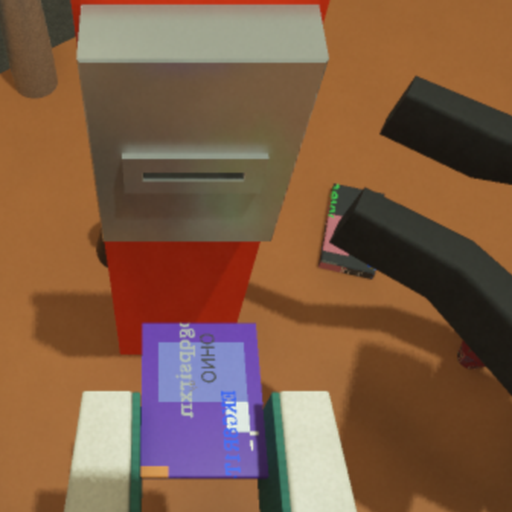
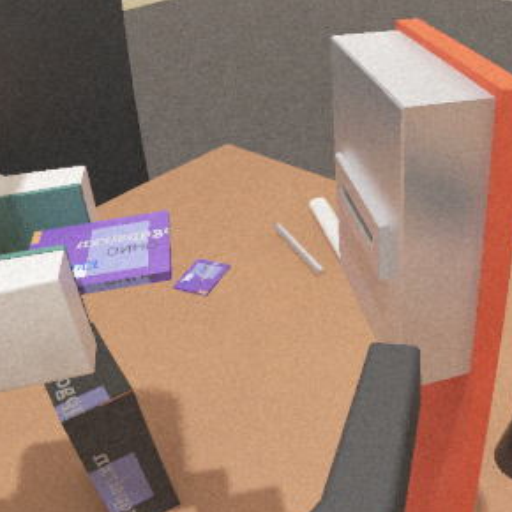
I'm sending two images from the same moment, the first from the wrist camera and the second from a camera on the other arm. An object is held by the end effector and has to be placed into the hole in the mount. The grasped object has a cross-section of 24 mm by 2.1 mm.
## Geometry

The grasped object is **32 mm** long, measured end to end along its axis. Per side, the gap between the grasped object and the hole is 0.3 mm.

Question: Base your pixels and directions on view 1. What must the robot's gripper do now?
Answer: It's lined up and straight, so slide it straight in.
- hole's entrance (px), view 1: (193, 176)
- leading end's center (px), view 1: (198, 324)
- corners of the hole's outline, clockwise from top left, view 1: (143, 173), (244, 173), (243, 180), (143, 180)
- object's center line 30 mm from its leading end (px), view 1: (203, 467)
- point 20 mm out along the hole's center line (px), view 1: (196, 246)
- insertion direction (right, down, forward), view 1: [0.00, -0.89, 0.45]
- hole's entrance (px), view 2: (355, 211)
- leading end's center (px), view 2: (170, 242)
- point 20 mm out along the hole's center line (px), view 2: (263, 227)
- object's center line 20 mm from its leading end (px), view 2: (78, 257)
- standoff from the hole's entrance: 0.0399 m
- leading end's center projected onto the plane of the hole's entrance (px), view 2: (355, 211)
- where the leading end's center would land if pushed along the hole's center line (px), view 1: (193, 176)
